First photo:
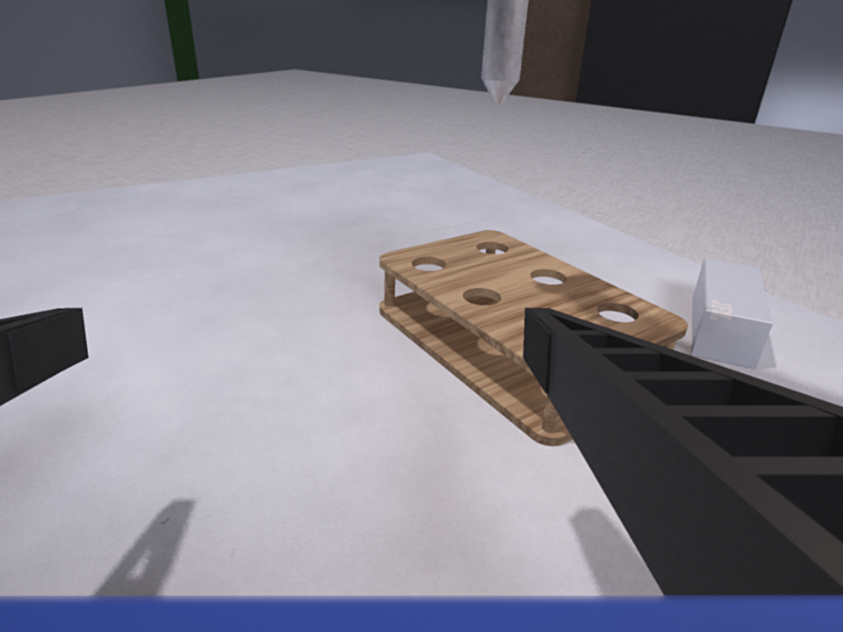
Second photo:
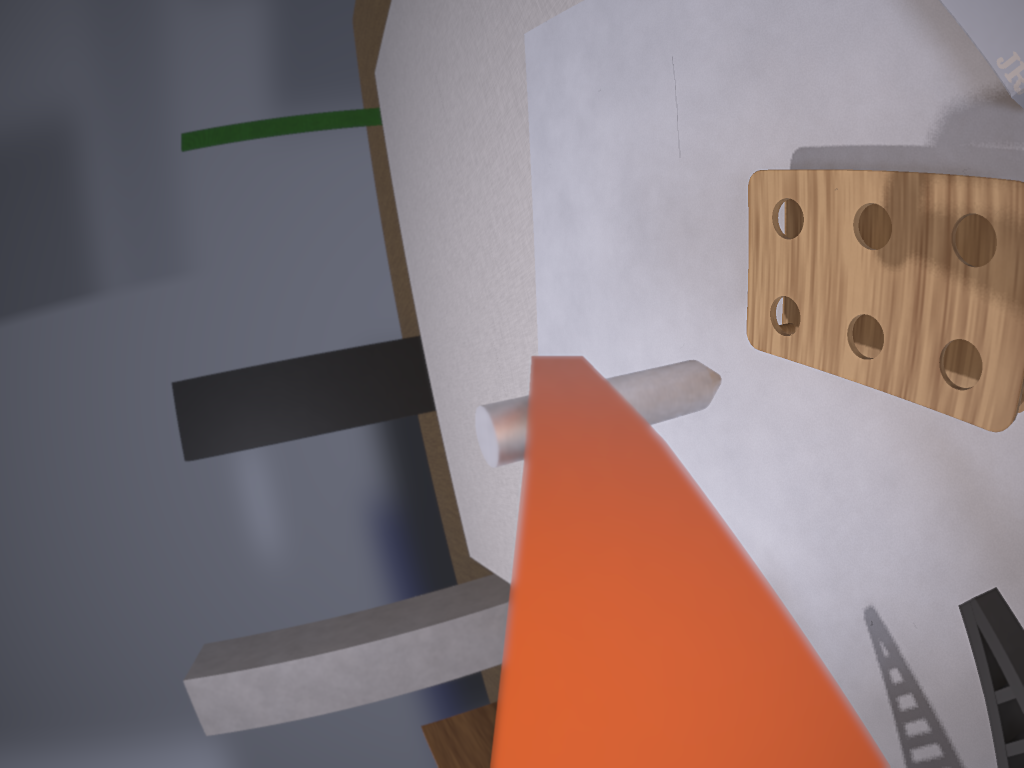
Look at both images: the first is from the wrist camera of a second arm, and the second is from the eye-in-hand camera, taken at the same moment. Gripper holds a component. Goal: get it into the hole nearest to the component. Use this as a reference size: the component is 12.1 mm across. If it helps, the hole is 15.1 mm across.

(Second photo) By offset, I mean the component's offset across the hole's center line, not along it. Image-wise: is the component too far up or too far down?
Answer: Too far down

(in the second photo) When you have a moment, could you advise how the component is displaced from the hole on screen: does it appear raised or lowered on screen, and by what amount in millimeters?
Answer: Lowered, 1 mm
